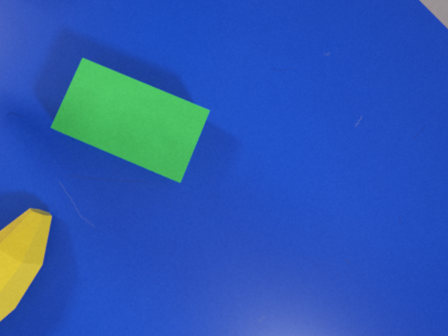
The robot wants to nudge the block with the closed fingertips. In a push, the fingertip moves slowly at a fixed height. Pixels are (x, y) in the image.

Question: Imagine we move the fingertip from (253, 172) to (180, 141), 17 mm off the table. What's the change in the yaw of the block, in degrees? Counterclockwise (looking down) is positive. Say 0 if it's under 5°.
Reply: 0
